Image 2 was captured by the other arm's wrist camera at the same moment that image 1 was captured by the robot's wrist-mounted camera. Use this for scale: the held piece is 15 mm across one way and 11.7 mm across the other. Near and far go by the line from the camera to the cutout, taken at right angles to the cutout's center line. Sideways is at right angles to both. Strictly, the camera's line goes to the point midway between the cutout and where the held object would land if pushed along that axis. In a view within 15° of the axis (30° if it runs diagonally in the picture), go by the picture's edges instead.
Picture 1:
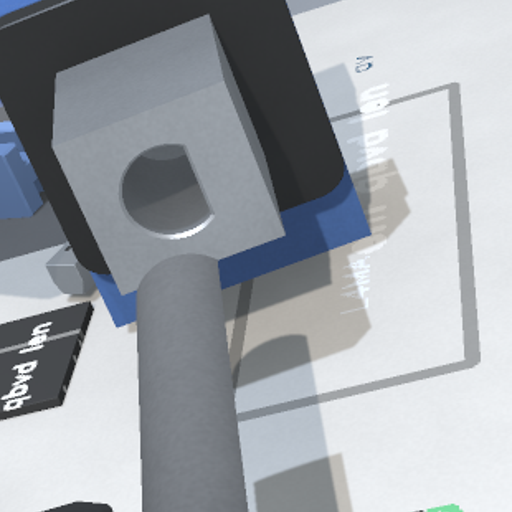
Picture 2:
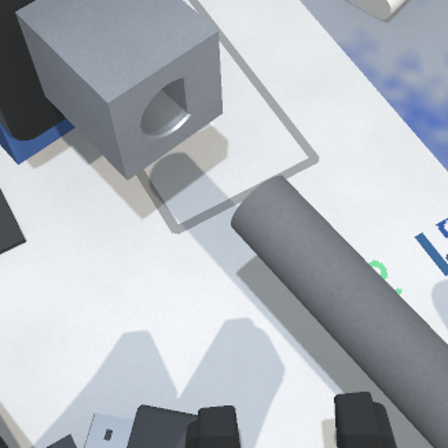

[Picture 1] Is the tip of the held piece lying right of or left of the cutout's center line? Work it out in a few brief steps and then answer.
Leading end at (189, 300), cutout at (171, 192)
Gap along the axis ≈ 28.0 mm
Pushed straight in, it lands at (178, 212)
Its miss has a component of 5.1 px right
Scale that way ≈ 6.46 px/mm
Offset = 5.1 / 6.46 = 0.8 mm
Answer: right
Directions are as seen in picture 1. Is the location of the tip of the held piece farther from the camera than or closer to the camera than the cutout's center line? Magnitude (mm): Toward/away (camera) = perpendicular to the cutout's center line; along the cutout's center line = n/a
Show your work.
Picture 1: leading end at (189, 300), cutout at (171, 192)
Picture 2: leading end at (259, 202), cutout at (171, 108)
Let g be the gap along the axis, d the offset away from picture 1's camera, and s the offset to the right in picture 1
s ≈ 0.8 mm
In picture 1 it looks 15.2 mm out along the axis: 0.42 g + 0.91 d = 15.2
In picture 2 it looks 25.7 mm out along the axis: 0.86 g + 0.41 d + 0.31 s = 25.7
Solving: g = 27.7 mm, d = 3.9 mm
Answer: farther, 3.9 mm
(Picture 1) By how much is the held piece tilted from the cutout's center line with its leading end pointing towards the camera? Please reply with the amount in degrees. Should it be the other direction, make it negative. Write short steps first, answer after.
Leading end at (189, 300)
30 mm back along its center line: (201, 432)
If it were straight, that would be at (204, 420)
The difference has a component of 11.8 px farther from the camera
At about 6.87 px/mm, that's 11.8 / 6.87 = 1.7 mm
Its tail end leans asin(1.7 / 30) = 3° that way, so its leading end points closer to the camera
Answer: 3
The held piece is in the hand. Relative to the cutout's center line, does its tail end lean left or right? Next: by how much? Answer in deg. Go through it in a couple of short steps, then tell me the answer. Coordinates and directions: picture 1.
Leading end at (189, 300)
30 mm back along its center line: (201, 432)
If it were straight, that would be at (204, 420)
The difference has a component of 4.6 px left
At about 8.24 px/mm, that's 4.6 / 8.24 = 0.6 mm
Its tail end leans asin(0.6 / 30) = 1° that way, so its leading end points right
Answer: left, 1°
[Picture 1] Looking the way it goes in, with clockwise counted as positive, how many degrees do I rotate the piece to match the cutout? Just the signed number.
-17
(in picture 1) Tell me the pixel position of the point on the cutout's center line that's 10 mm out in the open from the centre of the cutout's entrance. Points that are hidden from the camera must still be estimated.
(174, 220)
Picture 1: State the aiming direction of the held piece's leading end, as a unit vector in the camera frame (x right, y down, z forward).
[-0.04, -0.52, 0.86]
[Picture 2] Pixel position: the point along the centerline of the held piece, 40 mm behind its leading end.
(399, 350)
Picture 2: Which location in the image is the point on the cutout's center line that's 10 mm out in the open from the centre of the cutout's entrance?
(201, 137)
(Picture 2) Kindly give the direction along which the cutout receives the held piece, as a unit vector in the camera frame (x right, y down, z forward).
[-0.68, -0.63, 0.38]
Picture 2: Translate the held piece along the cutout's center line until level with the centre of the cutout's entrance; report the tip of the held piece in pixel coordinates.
(172, 119)
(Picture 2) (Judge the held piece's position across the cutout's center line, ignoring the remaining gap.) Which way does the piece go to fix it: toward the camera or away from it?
Toward the camera, 3.4 mm.
